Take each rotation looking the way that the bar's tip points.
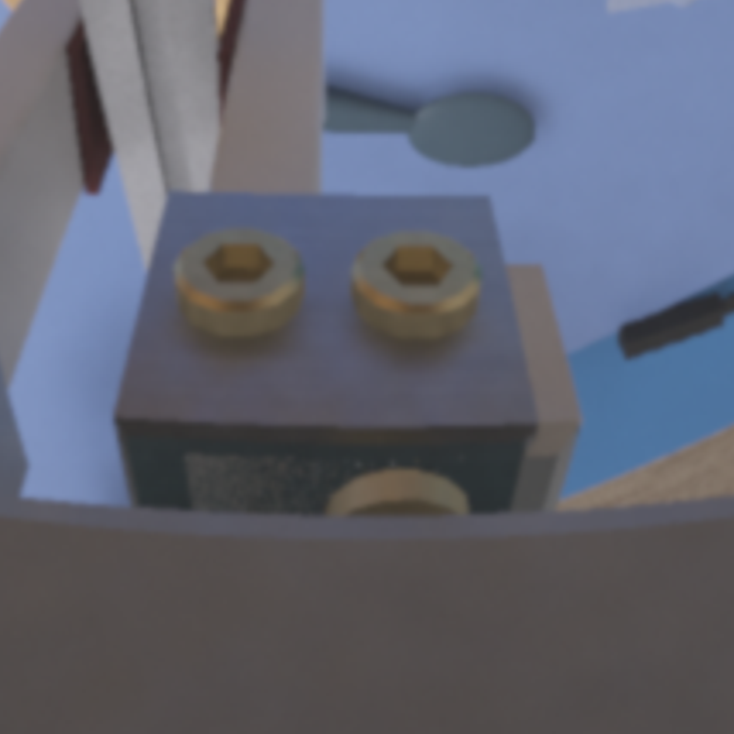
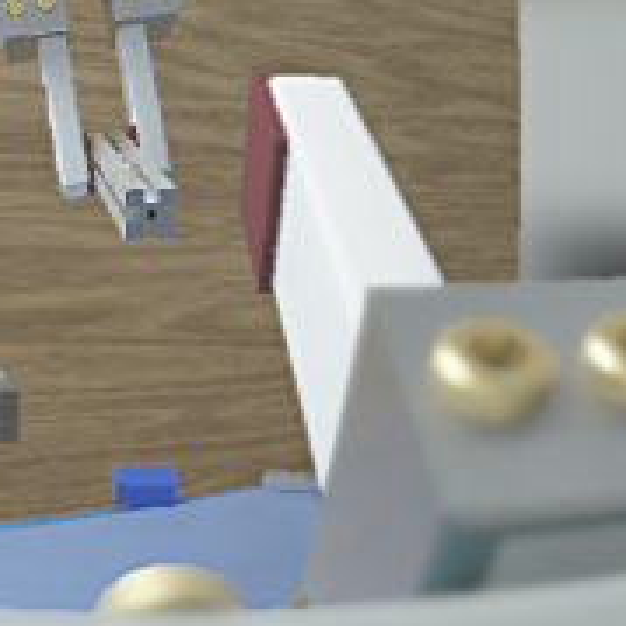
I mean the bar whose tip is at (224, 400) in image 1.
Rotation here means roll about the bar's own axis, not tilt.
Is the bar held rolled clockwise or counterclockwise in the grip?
counterclockwise

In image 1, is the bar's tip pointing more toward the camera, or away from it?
away
